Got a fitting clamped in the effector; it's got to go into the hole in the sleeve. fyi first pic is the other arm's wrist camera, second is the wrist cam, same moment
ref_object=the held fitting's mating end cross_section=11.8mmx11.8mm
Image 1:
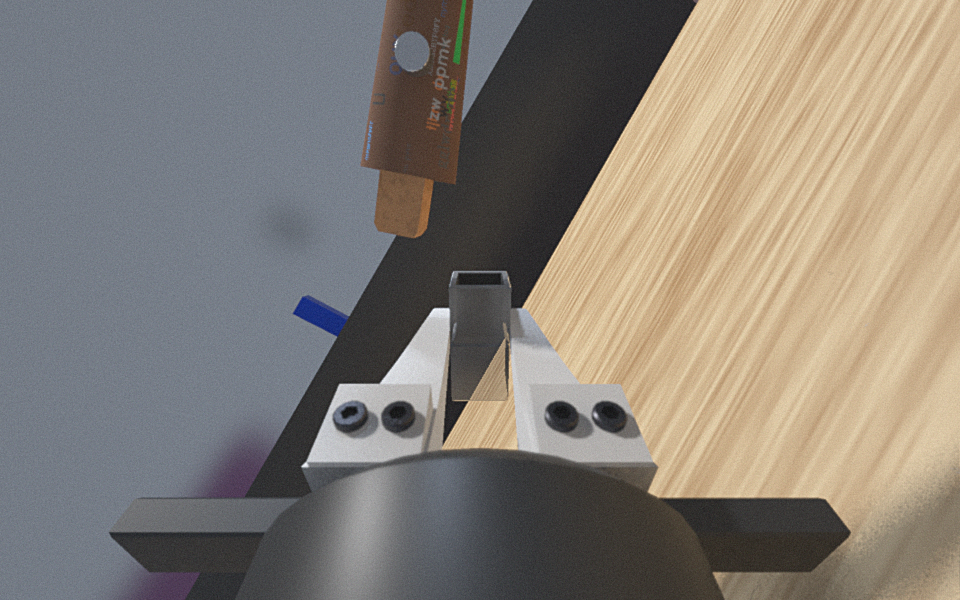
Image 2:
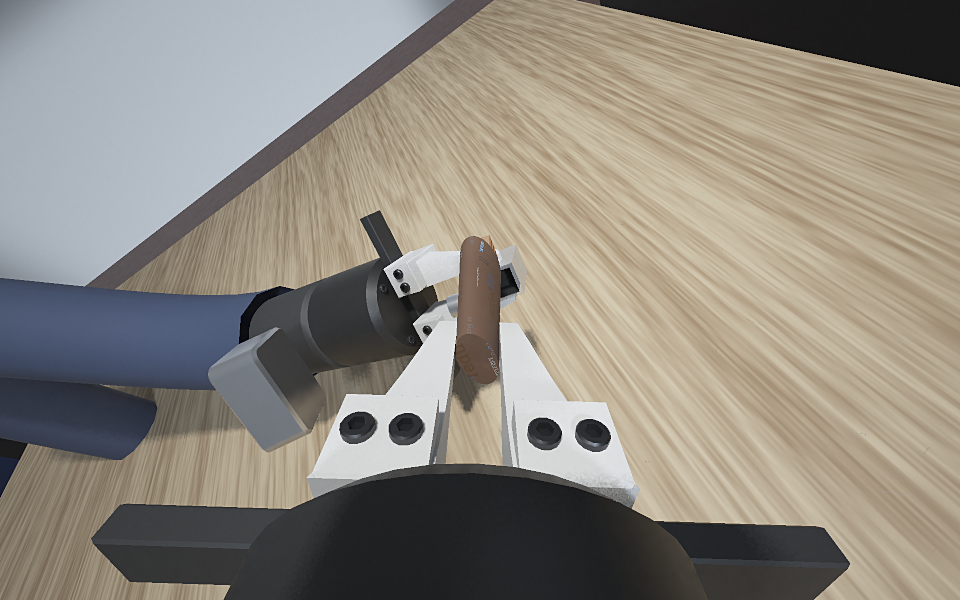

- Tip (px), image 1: [400, 233]
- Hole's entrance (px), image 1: [480, 278]
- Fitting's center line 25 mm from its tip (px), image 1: [412, 138]
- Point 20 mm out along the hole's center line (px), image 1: [480, 207]
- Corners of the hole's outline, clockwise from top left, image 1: [458, 272], [501, 272], [503, 284], [456, 284]
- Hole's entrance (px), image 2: [501, 284]
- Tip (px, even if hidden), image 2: [481, 249]
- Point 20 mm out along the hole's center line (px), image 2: [497, 299]
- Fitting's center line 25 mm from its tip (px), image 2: [480, 275]
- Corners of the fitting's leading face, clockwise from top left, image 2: [467, 243], [488, 236], [495, 255], [474, 262]
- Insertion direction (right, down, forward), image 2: [0.15, -0.39, 0.91]
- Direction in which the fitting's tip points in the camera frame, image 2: [0.02, -0.52, 0.86]
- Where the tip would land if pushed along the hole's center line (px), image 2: [485, 242]
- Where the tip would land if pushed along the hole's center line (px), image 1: [403, 277]
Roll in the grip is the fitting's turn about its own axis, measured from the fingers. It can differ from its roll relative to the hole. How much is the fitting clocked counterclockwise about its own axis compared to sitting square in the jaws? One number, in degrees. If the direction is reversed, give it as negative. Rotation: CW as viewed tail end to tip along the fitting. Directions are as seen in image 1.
+22.1
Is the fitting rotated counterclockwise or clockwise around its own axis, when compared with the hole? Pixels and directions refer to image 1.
Clockwise
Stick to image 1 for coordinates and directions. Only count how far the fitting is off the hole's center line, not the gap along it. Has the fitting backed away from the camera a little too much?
Yes
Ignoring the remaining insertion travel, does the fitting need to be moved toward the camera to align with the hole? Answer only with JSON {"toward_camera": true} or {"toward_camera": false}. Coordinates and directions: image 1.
{"toward_camera": true}
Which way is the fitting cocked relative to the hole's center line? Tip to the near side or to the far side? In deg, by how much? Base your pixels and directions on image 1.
2.6 degrees to the near side
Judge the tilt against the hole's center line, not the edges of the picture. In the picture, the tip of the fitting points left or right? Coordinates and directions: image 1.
left
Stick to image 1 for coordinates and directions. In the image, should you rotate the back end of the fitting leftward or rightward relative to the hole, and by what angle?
Leftward, 10.9°
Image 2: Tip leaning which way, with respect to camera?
Toward the camera.
